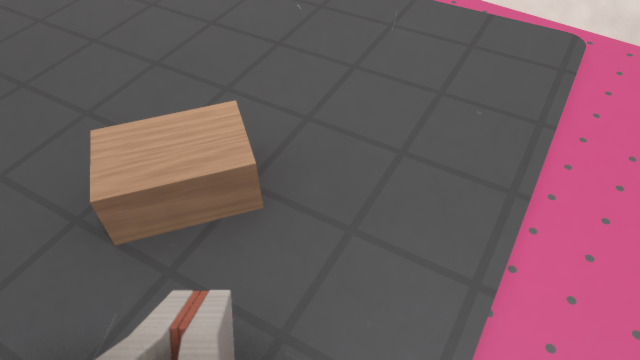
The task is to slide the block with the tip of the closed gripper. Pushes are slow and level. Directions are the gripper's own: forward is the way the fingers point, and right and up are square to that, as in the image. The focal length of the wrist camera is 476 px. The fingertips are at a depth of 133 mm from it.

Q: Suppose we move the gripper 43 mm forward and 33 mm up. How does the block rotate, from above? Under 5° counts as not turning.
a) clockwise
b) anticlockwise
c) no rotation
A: b
